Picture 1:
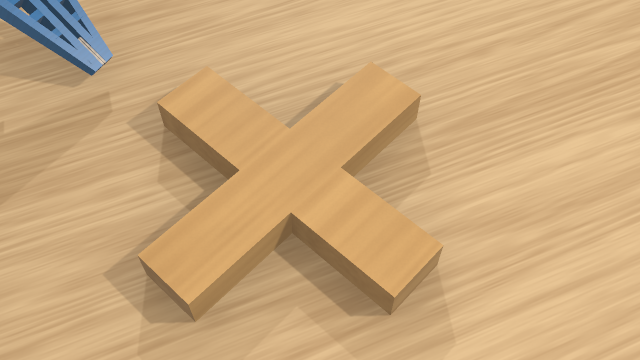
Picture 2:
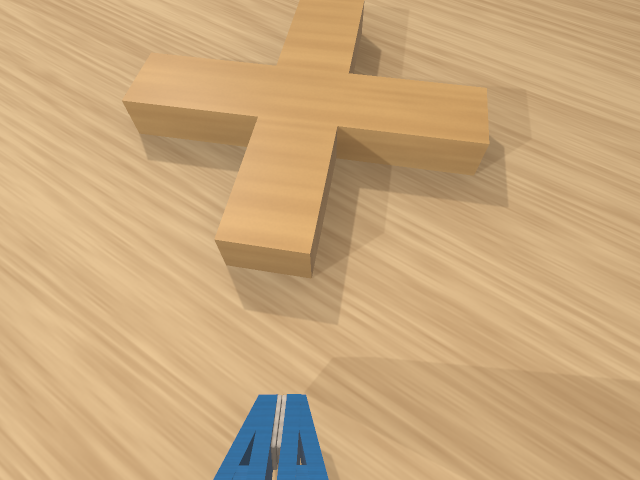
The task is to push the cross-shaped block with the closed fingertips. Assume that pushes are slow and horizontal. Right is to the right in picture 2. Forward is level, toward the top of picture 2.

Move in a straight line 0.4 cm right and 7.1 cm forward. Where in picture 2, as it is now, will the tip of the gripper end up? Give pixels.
(304, 176)

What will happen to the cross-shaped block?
It slides along with almost no turn.
